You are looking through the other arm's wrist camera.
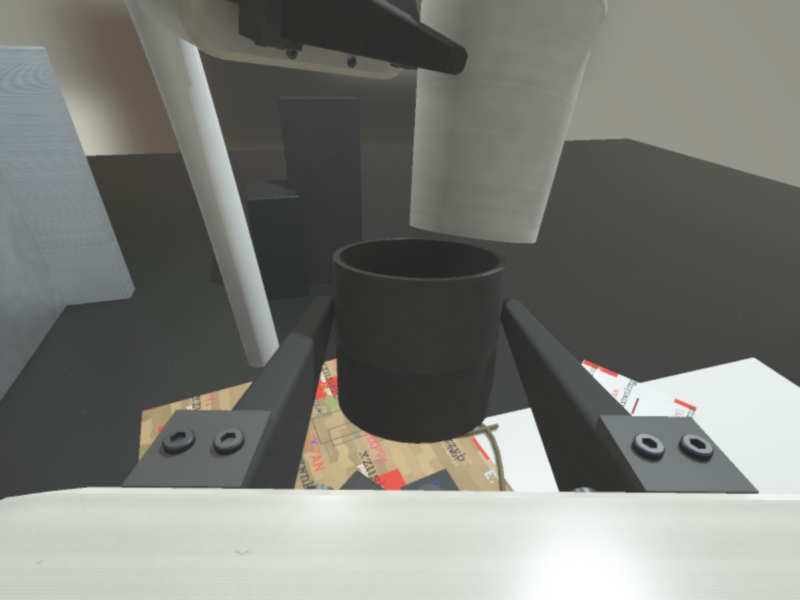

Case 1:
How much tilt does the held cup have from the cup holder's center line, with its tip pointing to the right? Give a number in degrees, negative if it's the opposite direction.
-5
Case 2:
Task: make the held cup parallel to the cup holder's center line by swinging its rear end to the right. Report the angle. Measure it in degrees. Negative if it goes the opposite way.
-5
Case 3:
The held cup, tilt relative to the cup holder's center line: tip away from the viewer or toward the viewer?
toward
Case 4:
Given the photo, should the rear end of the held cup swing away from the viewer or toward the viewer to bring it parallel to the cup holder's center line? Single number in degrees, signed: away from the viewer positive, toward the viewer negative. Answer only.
-6
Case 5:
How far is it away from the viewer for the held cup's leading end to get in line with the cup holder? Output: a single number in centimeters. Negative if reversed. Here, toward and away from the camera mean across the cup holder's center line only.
-1.2
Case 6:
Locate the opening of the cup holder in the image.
(419, 255)
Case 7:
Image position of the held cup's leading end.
(471, 232)
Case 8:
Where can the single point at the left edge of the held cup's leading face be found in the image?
(410, 224)
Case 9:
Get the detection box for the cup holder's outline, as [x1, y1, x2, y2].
[339, 239, 499, 278]
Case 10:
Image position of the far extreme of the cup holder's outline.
(424, 239)
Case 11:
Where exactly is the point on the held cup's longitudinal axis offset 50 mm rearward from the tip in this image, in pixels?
(496, 81)
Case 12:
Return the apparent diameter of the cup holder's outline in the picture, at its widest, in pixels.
161 px
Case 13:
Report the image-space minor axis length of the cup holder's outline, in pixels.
39 px
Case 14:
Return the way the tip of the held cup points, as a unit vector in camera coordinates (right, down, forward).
[-0.12, 0.96, 0.25]
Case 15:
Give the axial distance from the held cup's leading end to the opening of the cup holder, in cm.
0.6 cm
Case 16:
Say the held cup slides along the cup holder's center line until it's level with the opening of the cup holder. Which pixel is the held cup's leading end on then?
(470, 249)
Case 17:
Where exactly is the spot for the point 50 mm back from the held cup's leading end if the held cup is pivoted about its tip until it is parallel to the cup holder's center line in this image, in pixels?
(483, 77)
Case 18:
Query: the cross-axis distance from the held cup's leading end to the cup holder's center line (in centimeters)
2.2 cm
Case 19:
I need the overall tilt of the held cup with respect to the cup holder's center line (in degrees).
8 deg
